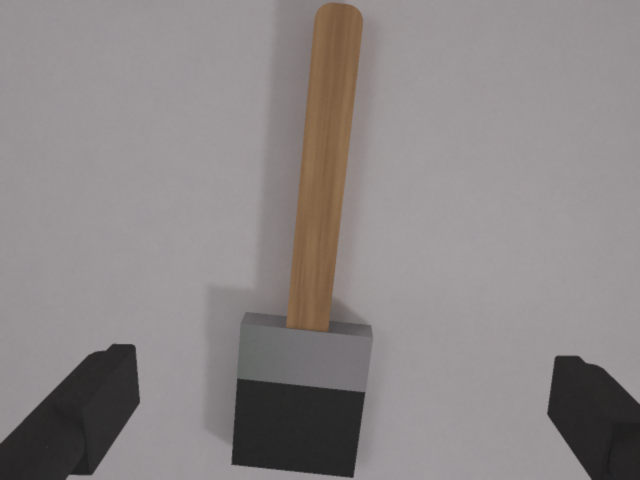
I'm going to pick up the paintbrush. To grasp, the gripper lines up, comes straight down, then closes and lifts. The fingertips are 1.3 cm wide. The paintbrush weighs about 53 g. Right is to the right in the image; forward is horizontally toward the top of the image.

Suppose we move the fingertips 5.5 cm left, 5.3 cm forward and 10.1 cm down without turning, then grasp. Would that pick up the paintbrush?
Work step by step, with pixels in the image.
Open fingertips: [85, 132] and [329, 135]
Their height above the table: 0.3 cm
Way in: a finger hits the paintbrush at [330, 156].
Answer: No.

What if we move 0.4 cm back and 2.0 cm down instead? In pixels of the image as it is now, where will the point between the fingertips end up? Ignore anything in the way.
[341, 355]

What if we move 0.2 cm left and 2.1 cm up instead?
[331, 430]
